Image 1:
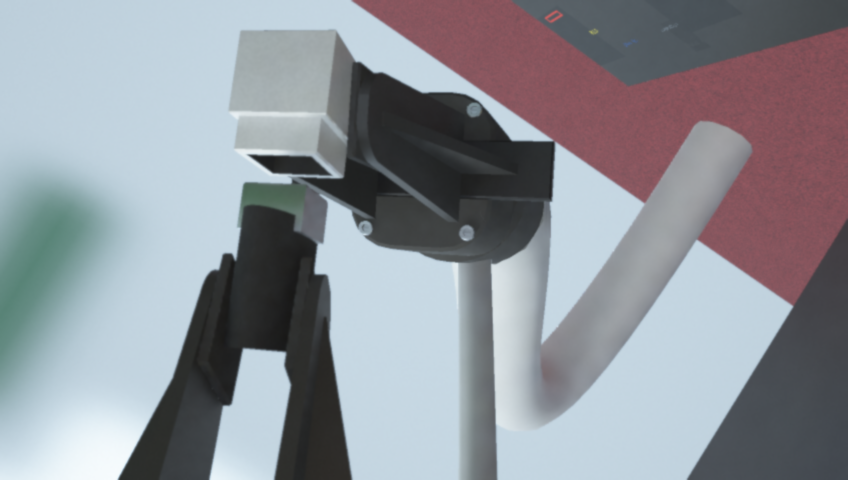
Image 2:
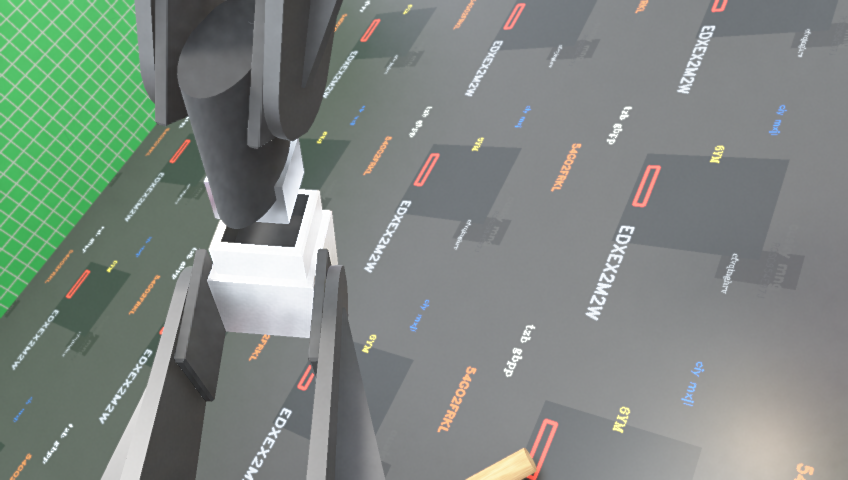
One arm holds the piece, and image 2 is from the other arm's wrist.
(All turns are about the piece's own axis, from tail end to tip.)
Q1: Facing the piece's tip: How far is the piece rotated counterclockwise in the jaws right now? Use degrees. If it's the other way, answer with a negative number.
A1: -11
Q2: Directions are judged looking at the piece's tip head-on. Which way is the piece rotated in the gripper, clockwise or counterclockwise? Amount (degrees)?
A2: clockwise, 11 degrees
